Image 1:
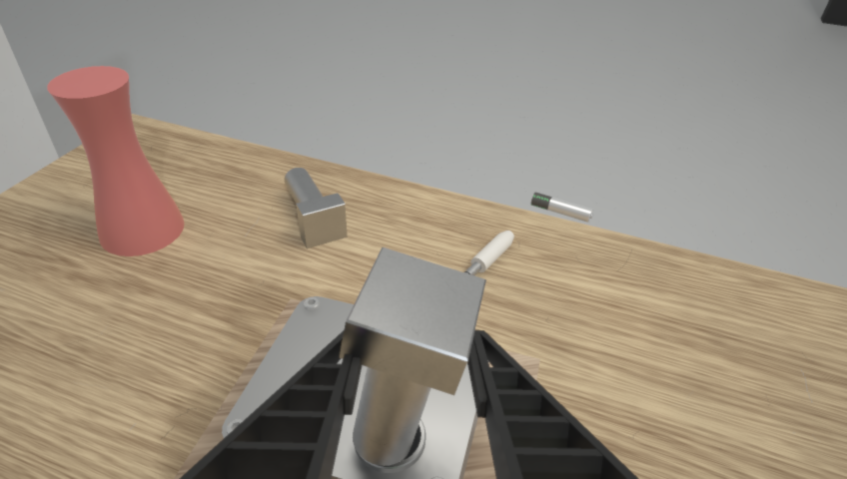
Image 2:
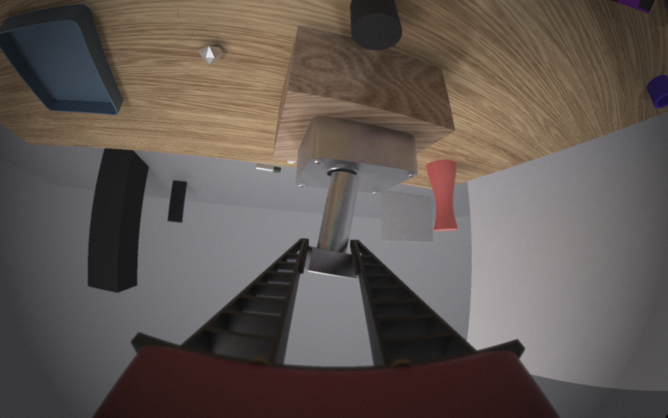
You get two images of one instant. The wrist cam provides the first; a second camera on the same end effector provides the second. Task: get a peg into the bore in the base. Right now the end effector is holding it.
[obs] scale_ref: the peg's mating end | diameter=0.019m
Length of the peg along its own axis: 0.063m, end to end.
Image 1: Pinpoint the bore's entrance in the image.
(389, 434)
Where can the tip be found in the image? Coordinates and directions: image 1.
(382, 437)
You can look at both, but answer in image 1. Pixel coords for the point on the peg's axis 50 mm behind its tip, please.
(411, 332)
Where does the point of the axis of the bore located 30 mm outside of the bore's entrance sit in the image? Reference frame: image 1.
(389, 377)
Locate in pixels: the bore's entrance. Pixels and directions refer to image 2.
(341, 173)
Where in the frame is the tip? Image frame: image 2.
(345, 176)
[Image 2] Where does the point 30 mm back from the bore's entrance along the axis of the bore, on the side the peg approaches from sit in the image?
(341, 218)
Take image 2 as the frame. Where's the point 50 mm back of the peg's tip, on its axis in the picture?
(331, 251)
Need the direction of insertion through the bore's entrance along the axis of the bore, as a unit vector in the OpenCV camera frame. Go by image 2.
[0.02, -0.98, 0.20]
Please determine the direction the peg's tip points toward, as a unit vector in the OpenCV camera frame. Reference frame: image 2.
[0.19, -0.96, 0.18]
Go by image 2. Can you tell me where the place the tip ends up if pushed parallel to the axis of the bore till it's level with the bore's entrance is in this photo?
(345, 172)
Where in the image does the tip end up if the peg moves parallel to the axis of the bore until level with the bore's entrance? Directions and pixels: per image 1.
(382, 442)
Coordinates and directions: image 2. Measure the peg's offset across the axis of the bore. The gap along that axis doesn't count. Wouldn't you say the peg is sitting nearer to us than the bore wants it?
Yes
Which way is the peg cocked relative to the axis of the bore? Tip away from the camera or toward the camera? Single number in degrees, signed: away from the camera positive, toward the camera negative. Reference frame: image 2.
-1
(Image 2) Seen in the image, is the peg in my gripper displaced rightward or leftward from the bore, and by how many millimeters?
Rightward, 2 mm
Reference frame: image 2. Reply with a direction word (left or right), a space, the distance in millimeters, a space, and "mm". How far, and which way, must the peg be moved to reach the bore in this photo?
left 2 mm
